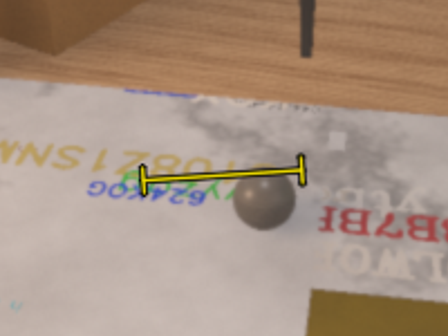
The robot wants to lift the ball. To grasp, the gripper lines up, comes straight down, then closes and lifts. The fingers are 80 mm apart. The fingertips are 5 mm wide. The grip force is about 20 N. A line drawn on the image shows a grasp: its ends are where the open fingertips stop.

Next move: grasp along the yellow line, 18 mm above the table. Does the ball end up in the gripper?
No
